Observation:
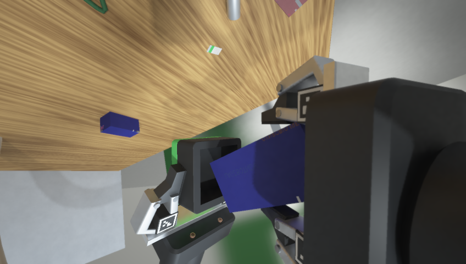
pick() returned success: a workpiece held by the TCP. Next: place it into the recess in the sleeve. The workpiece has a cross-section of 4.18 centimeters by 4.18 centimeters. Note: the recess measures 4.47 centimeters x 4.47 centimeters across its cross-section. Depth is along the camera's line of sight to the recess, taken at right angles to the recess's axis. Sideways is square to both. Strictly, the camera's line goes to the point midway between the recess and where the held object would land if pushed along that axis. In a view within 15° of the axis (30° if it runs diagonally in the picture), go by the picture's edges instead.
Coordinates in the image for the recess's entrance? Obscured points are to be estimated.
(220, 171)

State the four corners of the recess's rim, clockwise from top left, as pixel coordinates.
(200, 149), (237, 144), (237, 189), (200, 205)

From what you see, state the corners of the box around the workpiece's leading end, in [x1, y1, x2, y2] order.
[209, 150, 258, 212]

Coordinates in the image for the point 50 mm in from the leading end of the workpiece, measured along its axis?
(283, 162)

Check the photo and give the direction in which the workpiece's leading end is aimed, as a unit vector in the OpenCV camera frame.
[-0.66, 0.39, 0.64]

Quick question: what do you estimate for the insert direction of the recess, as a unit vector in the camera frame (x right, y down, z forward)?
[-0.74, -0.03, 0.67]

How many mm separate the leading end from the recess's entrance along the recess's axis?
9.6 mm

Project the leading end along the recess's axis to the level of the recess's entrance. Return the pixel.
(228, 175)

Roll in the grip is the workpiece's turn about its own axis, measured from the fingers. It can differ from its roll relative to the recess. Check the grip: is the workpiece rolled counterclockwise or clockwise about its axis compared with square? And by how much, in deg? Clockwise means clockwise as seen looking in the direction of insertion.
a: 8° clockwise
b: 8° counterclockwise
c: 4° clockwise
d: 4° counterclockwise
b

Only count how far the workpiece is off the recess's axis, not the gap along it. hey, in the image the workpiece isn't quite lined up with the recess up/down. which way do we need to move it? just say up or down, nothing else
up

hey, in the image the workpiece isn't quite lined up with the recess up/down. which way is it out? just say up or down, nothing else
down

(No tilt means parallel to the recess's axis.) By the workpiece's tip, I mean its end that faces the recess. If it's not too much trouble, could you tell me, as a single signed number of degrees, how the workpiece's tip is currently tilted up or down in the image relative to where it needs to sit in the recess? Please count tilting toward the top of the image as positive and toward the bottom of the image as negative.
-22°

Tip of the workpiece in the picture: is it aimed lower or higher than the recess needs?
lower

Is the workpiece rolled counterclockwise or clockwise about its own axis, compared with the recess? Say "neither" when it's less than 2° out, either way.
counterclockwise

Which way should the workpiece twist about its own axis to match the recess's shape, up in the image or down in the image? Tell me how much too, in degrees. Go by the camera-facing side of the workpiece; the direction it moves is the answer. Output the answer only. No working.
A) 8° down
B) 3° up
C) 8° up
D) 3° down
C

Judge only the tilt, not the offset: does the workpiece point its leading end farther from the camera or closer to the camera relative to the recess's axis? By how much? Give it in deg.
farther, 11°

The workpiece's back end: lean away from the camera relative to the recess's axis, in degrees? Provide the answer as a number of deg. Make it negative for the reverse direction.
-11

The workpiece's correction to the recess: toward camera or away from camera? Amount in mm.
Toward camera, 10.7 mm.

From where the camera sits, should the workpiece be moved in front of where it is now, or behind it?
in front

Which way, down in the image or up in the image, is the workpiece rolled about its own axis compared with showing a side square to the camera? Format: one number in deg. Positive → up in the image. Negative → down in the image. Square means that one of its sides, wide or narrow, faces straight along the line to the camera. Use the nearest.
-8
